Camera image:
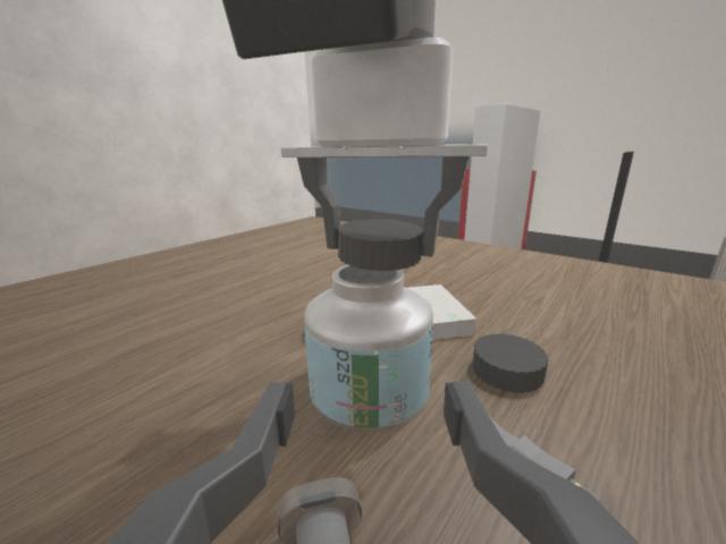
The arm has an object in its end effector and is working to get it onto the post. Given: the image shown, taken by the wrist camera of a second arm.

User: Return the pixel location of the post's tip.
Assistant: [367, 273]

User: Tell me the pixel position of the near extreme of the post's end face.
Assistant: [367, 286]

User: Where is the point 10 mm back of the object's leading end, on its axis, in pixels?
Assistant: [379, 241]

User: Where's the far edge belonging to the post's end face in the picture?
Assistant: [368, 262]

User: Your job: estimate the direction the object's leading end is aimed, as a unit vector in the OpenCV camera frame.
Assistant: [-0.01, 0.93, 0.37]

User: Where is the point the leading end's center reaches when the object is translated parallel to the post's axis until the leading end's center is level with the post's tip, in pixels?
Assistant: [379, 273]

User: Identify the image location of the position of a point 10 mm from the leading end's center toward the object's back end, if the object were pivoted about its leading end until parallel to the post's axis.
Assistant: [379, 241]

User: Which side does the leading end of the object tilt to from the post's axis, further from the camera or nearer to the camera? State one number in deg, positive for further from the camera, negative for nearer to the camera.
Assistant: 1

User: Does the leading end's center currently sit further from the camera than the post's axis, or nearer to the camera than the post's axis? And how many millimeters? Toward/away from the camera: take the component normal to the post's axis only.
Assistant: Hard to tell from this view: probably between 5.0 mm nearer and 5.0 mm further. A closer look or another angle would help.

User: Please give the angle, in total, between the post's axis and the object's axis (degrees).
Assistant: 2
